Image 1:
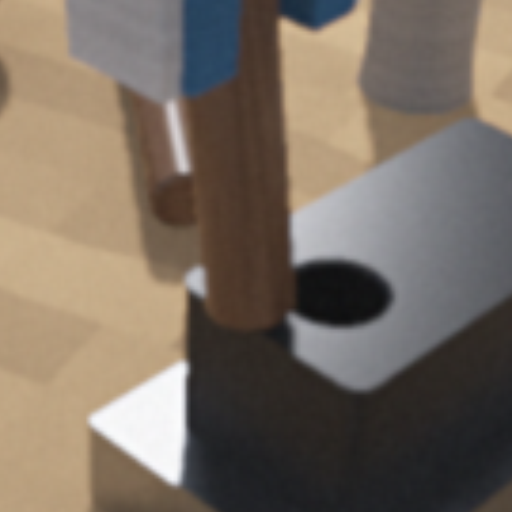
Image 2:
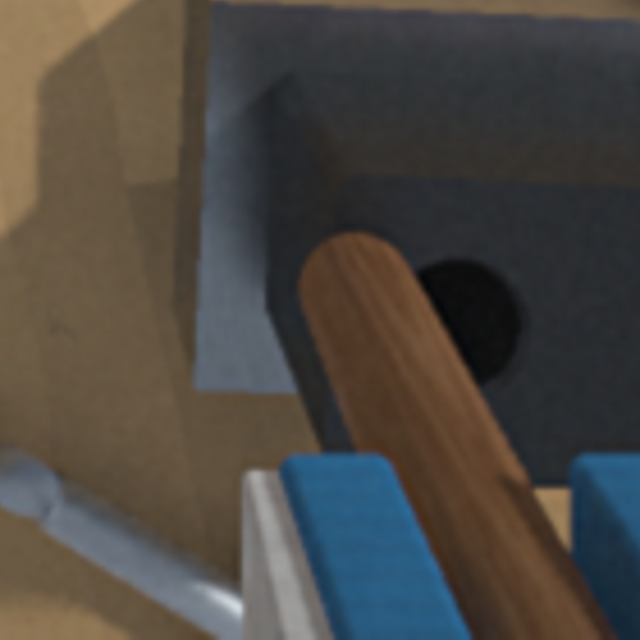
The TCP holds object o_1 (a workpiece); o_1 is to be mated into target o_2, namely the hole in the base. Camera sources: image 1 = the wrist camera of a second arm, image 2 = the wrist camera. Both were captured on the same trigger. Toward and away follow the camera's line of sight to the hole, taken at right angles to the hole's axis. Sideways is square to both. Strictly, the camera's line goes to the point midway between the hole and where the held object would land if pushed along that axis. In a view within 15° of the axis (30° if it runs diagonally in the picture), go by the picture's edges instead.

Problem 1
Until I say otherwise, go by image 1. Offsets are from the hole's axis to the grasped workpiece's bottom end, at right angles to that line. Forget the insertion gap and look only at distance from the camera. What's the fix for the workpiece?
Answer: Move it away from the camera.

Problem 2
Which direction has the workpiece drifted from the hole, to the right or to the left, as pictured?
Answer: It has drifted to the left.

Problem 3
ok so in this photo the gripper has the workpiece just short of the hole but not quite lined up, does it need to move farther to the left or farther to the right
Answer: farther to the right

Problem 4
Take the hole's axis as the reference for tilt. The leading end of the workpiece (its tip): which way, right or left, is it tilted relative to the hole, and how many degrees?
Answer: Right, 6°

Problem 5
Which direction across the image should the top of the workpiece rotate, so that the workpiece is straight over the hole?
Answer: Right

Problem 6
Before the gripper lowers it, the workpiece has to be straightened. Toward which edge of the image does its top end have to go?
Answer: Right
